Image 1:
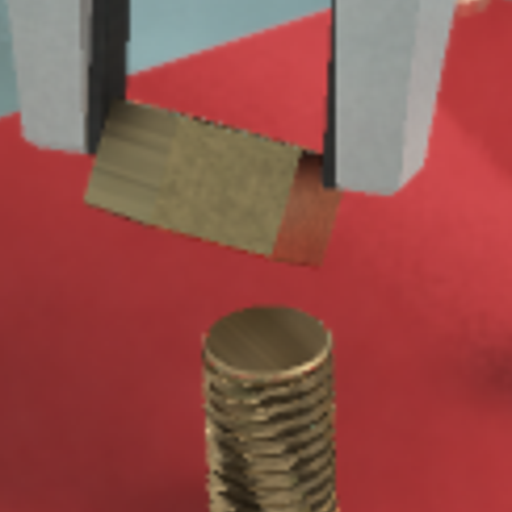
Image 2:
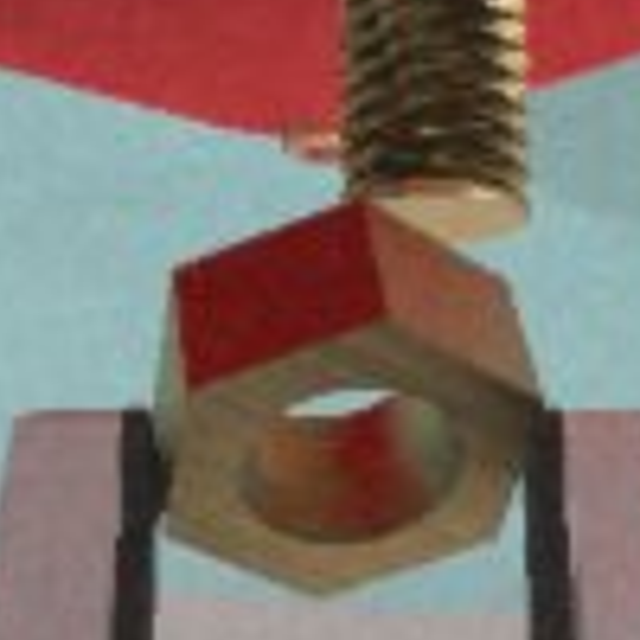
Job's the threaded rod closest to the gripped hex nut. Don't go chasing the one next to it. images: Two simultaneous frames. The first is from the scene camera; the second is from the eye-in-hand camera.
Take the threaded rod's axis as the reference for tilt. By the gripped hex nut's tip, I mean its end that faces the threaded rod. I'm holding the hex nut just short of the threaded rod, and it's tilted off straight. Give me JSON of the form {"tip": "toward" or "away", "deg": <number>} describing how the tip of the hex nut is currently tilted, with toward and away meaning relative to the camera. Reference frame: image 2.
{"tip": "away", "deg": 34}
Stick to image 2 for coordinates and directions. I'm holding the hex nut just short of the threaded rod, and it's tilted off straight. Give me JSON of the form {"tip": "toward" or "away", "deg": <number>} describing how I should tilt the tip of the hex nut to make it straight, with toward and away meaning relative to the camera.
{"tip": "toward", "deg": 34}
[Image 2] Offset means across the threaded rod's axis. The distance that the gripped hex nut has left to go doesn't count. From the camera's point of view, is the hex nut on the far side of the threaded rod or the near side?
The near side
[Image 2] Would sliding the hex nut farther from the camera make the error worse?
No
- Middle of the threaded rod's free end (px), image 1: (267, 338)
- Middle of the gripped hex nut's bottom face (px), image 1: (201, 237)
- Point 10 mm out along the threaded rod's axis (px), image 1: (262, 228)
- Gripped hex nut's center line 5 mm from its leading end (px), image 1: (219, 173)
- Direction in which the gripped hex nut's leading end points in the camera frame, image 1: [-0.26, 0.96, 0.07]
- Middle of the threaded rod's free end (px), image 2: (437, 221)
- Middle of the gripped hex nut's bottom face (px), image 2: (325, 342)
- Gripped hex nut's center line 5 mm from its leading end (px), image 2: (340, 415)
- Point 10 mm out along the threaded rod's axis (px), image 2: (439, 416)
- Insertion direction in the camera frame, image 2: [0.00, -0.99, 0.13]
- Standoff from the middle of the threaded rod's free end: 6.8 mm
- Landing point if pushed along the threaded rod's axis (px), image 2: (325, 207)
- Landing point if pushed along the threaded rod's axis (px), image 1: (204, 311)
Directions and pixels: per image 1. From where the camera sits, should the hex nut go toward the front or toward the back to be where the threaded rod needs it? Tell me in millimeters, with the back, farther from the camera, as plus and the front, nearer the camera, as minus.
-4.0 mm
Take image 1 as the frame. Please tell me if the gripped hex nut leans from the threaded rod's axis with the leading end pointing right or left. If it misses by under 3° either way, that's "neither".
Left
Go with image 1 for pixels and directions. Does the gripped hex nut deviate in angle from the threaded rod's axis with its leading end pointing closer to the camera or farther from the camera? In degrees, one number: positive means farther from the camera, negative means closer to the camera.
-30
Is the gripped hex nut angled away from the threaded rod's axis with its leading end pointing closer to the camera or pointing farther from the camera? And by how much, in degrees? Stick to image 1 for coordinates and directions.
30° closer
